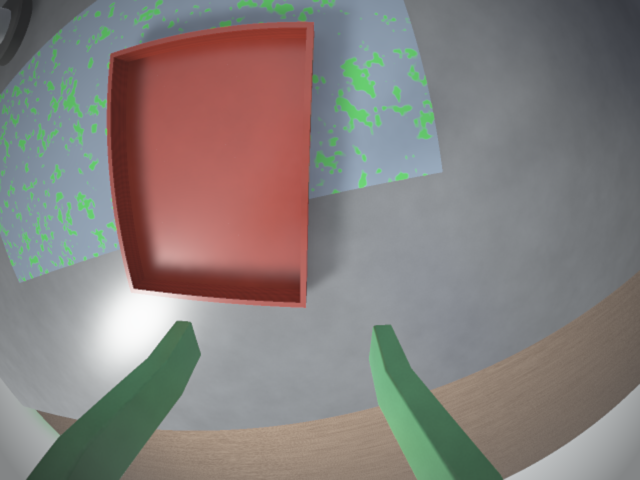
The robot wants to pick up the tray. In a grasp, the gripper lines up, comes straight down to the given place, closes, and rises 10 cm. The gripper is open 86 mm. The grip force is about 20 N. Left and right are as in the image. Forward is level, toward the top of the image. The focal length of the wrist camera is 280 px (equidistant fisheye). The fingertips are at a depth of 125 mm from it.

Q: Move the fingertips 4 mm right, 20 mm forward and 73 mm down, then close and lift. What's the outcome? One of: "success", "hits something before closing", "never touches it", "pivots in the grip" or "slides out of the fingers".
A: success
